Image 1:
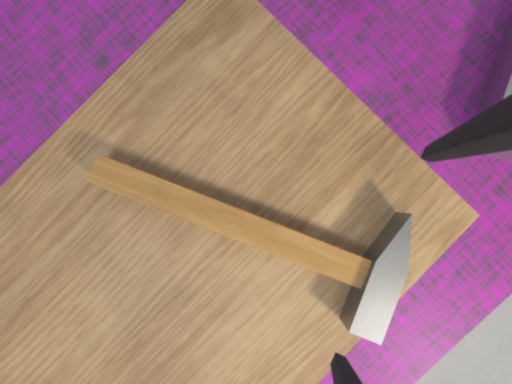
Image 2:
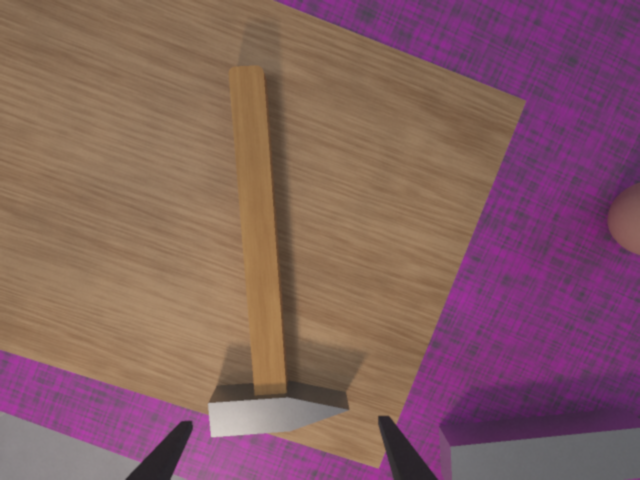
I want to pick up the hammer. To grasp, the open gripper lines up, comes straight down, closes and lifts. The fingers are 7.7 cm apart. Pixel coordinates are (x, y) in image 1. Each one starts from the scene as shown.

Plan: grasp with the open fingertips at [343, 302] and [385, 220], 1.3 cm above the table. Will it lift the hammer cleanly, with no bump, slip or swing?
Yes

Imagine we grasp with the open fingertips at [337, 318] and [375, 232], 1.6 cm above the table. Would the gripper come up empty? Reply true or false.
false

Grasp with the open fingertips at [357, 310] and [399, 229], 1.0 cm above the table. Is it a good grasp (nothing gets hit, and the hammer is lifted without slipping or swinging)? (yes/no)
no

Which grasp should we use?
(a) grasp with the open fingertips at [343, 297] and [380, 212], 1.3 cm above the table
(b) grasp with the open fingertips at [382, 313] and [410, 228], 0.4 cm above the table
(a)

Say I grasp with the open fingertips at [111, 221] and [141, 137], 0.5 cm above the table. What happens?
It swings in the fingers, since they grip too far from its center of mass.

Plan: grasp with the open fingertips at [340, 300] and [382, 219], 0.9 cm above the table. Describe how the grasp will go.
It's held firmly, and lifts cleanly.

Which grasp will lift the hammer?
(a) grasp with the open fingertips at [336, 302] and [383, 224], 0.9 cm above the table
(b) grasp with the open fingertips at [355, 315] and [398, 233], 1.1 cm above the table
(a)

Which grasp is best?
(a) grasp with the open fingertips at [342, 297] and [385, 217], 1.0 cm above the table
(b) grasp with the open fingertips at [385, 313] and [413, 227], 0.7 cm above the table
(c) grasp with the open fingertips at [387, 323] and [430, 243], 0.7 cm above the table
(a)
